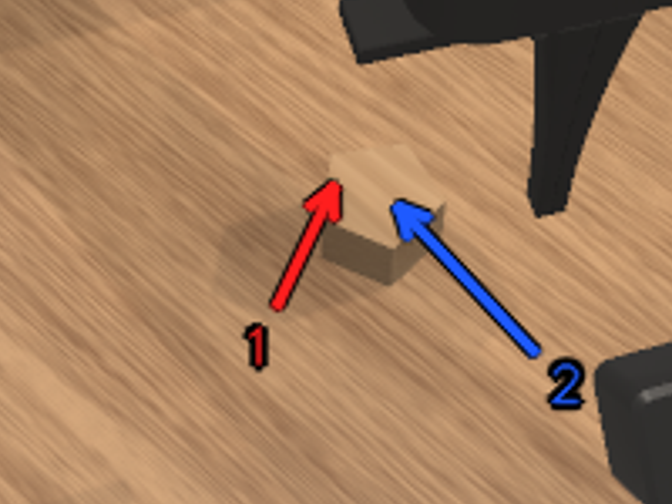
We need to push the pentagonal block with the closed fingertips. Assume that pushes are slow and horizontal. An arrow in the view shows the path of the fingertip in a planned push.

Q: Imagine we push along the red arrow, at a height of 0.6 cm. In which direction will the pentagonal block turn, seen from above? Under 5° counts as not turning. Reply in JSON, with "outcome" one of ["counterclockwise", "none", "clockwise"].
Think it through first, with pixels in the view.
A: The push goes from [277, 305] to [333, 187].
In the view, it goes mostly up.
The center of mass is at [378, 212]. Projected to the push's height, it's at [378, 221].
The push's line passes left of the center of mass.
Pushing up, left of the center of mass, turns it clockwise.
Answer: {"outcome": "clockwise"}
